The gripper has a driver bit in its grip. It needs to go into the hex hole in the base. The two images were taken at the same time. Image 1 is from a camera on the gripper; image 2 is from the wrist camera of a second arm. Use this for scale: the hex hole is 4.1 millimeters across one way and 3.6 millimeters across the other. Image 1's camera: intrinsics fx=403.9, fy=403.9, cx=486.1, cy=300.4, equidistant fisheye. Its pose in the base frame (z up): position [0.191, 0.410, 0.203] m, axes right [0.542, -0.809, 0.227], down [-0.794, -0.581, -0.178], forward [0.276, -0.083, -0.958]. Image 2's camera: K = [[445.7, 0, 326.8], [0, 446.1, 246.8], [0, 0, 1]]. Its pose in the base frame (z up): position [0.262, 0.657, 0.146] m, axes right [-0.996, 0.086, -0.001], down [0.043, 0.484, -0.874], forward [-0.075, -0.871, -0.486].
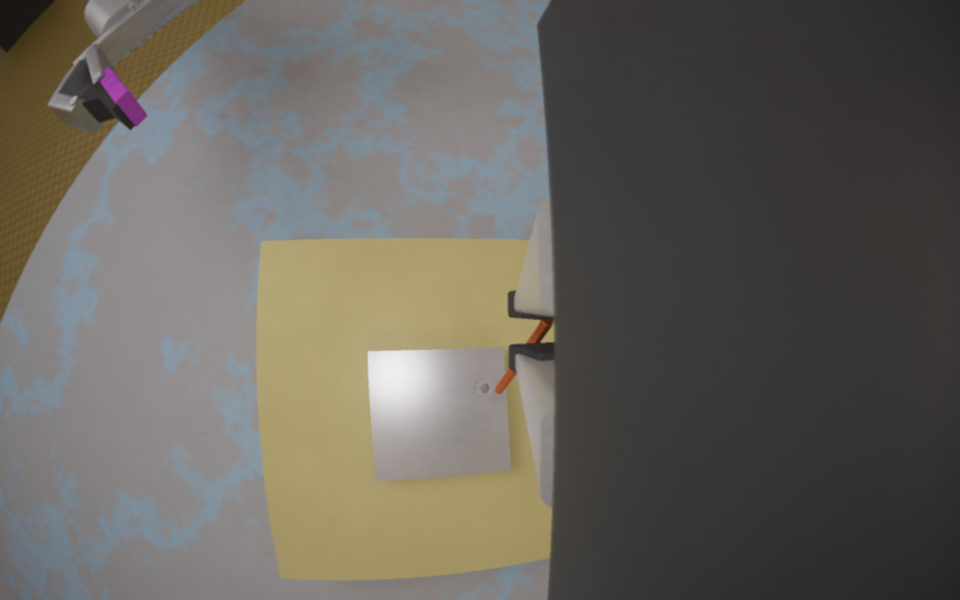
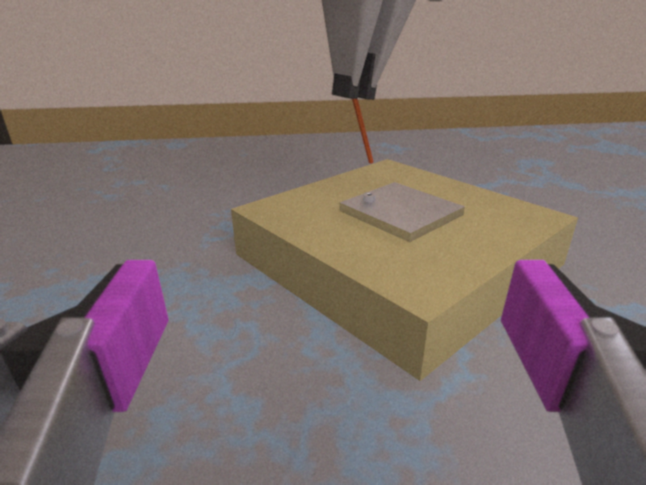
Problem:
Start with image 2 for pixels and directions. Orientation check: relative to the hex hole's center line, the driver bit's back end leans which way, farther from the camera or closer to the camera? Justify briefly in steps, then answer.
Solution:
If it were straight, the driver bit would be seen about 72° from end-on
It's seen about 58° from end-on
Its back end leans 72 - 58 = 14° closer to the camera, so its tip points farther from the camera
Answer: closer
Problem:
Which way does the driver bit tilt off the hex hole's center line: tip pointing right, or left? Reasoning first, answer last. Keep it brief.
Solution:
Tip at (371, 162)
30 mm back along its center line: (360, 122)
If it were straight, that would be at (373, 116)
The difference has a component of 12.2 px left
At about 1.59 px/mm, that's 12.2 / 1.59 = 7.7 mm
Its back end leans asin(7.7 / 30) = 15° that way, so its tip points right
Answer: right
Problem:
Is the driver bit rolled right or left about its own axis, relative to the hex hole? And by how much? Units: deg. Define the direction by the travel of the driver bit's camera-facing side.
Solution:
Can't tell exactly from this view: somewhere between 25° left and 5° right. A closer look or another angle would help.
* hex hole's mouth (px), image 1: (485, 388)
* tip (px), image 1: (498, 390)
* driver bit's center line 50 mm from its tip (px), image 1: (540, 331)
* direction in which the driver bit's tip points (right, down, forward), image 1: [-0.21, 0.52, 0.83]
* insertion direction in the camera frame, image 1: [-0.23, 0.18, 0.96]
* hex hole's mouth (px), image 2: (369, 194)
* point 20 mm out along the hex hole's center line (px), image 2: (370, 166)
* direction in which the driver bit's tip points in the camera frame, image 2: [0.28, 0.71, 0.65]
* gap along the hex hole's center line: 22.7 mm
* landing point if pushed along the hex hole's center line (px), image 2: (369, 194)
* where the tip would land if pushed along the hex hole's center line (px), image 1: (485, 388)
